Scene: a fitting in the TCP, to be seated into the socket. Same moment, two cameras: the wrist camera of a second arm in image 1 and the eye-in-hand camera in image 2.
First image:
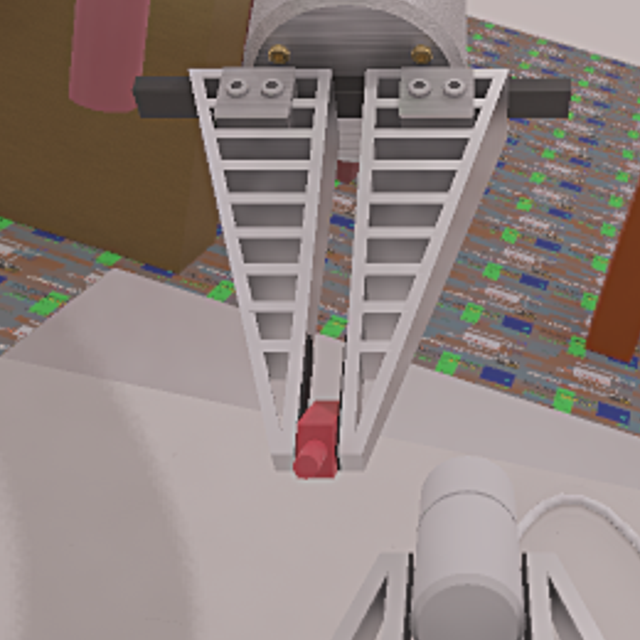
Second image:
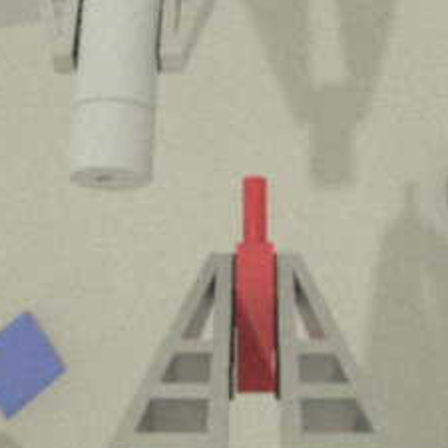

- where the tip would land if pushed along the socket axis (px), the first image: [304, 470]
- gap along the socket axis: 1.2 mm
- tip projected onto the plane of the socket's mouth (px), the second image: [254, 171]
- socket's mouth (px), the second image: [110, 179]
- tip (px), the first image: [305, 467]
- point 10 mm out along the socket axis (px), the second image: [106, 230]

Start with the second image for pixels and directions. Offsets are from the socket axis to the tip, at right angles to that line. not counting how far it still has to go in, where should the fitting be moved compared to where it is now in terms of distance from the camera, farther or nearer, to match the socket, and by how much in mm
farther, 7.6 mm

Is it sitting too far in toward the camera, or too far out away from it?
Too far in toward the camera
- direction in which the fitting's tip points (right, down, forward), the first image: [0.00, 0.10, -0.99]
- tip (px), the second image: [254, 177]
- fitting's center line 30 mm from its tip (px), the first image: [327, 432]
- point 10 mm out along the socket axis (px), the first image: [467, 471]
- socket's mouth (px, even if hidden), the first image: [467, 497]
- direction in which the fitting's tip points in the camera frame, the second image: [0.00, -0.98, 0.20]

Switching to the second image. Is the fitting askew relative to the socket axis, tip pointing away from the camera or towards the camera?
towards
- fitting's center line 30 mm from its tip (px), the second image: [254, 342]
